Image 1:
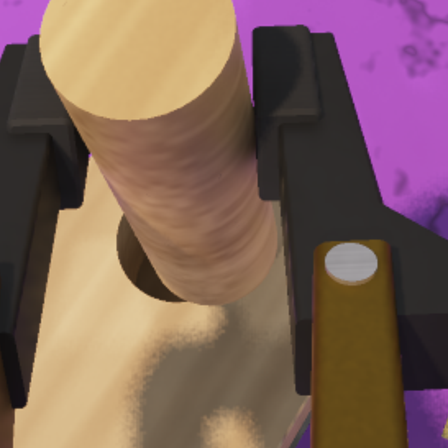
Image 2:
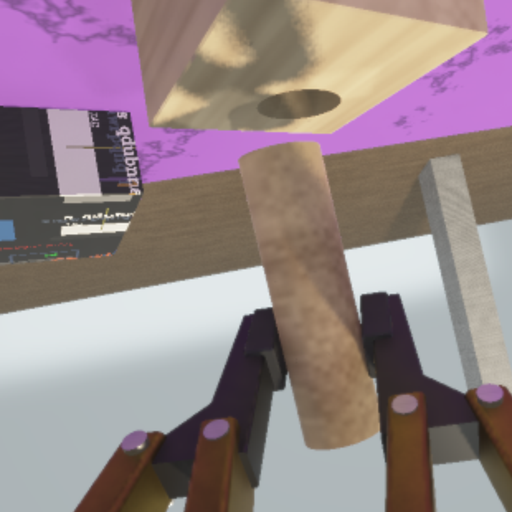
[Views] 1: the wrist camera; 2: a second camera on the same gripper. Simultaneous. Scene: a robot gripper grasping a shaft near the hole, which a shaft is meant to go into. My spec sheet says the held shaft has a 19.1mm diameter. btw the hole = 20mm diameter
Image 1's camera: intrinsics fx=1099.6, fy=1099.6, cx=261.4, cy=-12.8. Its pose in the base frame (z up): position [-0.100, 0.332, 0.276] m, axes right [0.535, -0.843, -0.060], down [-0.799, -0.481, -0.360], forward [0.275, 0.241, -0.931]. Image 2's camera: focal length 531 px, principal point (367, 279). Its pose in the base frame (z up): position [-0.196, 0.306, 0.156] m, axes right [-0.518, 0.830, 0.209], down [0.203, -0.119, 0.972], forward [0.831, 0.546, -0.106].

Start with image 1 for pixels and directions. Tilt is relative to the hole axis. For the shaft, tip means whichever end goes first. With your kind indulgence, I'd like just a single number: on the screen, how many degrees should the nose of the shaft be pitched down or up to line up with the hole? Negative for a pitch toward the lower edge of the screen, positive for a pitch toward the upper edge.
+3°
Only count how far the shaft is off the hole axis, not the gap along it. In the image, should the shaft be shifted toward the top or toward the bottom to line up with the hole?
Toward the top
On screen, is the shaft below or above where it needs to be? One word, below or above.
below
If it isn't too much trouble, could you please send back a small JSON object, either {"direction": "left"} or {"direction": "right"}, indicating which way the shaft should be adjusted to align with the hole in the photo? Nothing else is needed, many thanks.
{"direction": "left"}
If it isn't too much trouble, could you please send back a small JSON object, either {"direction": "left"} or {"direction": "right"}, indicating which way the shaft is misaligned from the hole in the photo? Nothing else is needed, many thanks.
{"direction": "right"}
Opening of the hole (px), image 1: (178, 238)
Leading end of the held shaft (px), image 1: (213, 241)
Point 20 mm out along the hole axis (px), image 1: (170, 203)
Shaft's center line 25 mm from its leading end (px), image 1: (192, 182)
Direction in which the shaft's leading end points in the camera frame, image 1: [0.07, 0.50, 0.86]
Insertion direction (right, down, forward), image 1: [-0.01, 0.46, 0.89]
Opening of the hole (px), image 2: (299, 105)
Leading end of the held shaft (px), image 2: (279, 153)
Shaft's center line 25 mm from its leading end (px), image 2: (303, 258)
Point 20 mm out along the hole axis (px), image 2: (311, 188)
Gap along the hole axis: 11.5 mm
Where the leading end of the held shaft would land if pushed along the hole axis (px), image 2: (272, 104)
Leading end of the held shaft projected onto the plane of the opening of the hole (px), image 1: (215, 259)
